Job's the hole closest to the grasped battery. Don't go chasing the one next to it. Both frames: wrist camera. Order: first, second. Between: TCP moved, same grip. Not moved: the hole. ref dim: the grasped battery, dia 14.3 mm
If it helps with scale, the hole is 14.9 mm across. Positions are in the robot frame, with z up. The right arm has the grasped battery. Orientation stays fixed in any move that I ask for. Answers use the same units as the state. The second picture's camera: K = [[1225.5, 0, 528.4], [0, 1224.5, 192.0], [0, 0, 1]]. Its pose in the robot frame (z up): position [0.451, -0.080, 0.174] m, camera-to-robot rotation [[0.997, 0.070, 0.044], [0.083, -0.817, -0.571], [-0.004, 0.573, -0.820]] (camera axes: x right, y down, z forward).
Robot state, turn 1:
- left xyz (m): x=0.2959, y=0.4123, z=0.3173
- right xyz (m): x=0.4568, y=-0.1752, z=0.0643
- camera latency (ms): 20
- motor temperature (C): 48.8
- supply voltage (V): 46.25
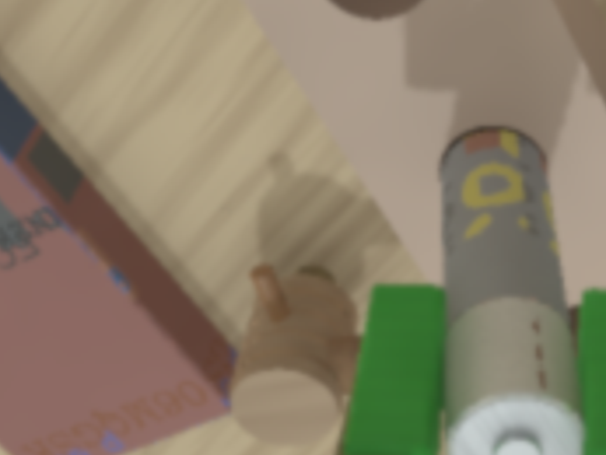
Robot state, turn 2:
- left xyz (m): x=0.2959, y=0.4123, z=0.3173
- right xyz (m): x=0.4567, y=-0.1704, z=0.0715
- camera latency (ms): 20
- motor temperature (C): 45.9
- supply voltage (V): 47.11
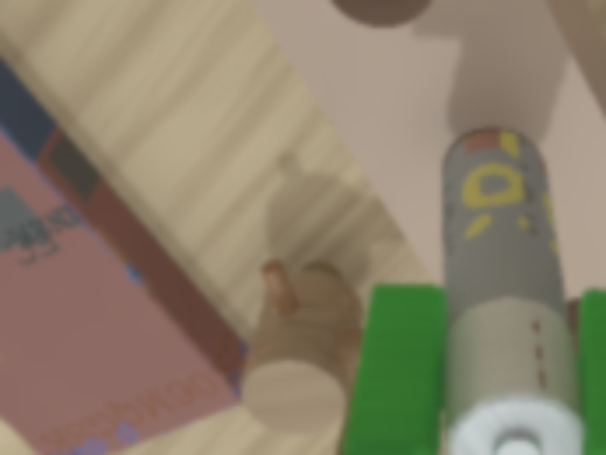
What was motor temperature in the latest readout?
45.9 C
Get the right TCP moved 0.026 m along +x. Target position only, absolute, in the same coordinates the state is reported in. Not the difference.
x=0.4827, y=-0.1704, z=0.0715
